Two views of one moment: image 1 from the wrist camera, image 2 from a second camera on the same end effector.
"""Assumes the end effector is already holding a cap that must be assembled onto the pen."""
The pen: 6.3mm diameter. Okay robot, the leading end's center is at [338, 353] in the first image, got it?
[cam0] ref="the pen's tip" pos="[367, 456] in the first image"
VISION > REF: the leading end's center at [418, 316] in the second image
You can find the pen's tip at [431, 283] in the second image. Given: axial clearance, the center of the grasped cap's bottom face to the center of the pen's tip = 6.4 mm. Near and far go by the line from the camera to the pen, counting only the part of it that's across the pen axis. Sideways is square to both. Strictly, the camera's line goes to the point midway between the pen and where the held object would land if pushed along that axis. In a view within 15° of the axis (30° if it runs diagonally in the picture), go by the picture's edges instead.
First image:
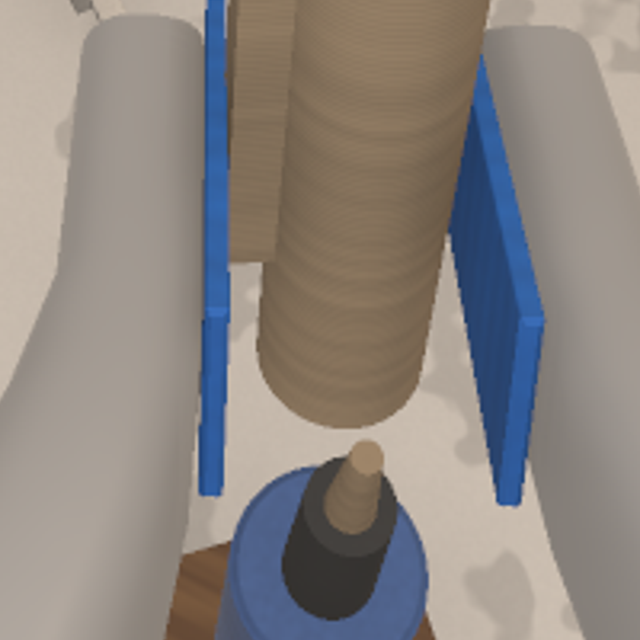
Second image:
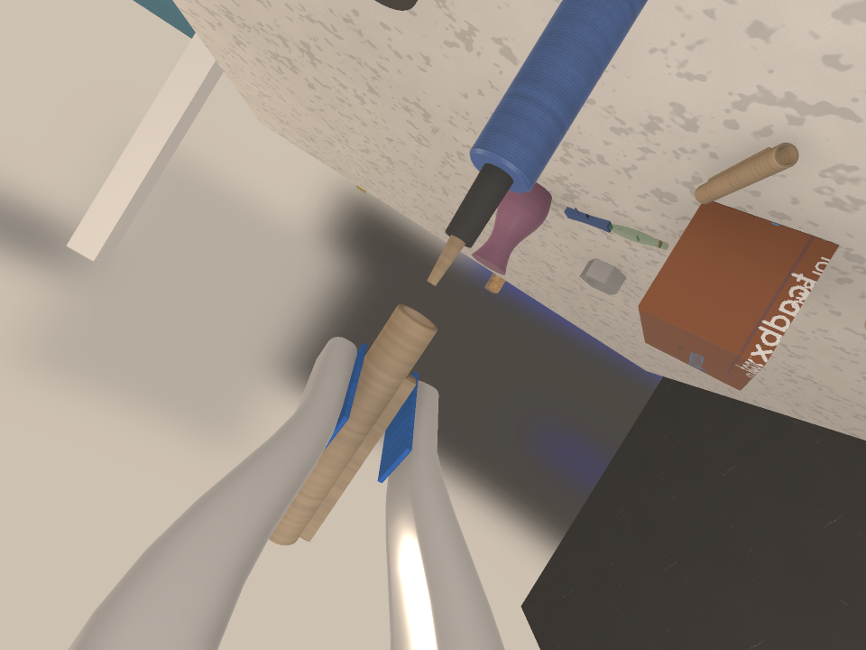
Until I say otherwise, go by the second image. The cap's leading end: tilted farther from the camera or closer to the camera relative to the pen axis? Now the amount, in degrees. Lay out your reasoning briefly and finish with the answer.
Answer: If it were straight, the cap would be seen about 91° from end-on
It's seen about 101° from end-on
Its rear end leans 101 - 91 = 10° farther from the camera, so its leading end points closer to the camera
=> closer, 10 degrees

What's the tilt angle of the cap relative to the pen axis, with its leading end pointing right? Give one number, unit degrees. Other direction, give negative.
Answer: 2

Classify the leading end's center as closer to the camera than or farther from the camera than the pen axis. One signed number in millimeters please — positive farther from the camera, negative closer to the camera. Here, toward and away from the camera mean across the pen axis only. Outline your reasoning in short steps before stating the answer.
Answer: The second image: leading end at [418, 316], pen at [431, 283]
The first image: leading end at [338, 353], pen at [367, 456]
Let g be the gap along the axis, d the offset away from the second image's camera, and s the offset to the right in the second image
s ≈ 1.2 mm
In the second image it looks 6.6 mm out along the axis: 1.0 g + 0.06 d = 6.6
In the first image it looks 4.2 mm out along the axis: 0.31 g + 0.78 d - 0.54 s = 4.2
Solving: g = 6.4 mm, d = 3.7 mm
=> 3.7

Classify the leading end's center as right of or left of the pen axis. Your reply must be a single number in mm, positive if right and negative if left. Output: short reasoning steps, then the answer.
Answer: Leading end at [418, 316], pen at [431, 283]
Gap along the axis ≈ 6.4 mm
Pushed straight on, it lands at [436, 287]
Its miss has a component of 6.6 px right
Scale that way ≈ 5.42 px/mm
Offset = 6.6 / 5.42 = 1.2 mm
=> 1.2
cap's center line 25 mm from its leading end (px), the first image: [377, 53]
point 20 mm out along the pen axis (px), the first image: [412, 324]
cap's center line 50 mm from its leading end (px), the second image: [289, 513]
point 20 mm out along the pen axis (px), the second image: [373, 377]
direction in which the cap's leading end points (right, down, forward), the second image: [0.54, -0.82, -0.19]
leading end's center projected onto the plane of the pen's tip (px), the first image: [328, 393]

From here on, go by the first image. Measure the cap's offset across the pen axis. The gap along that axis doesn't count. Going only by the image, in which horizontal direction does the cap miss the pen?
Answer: Leftward
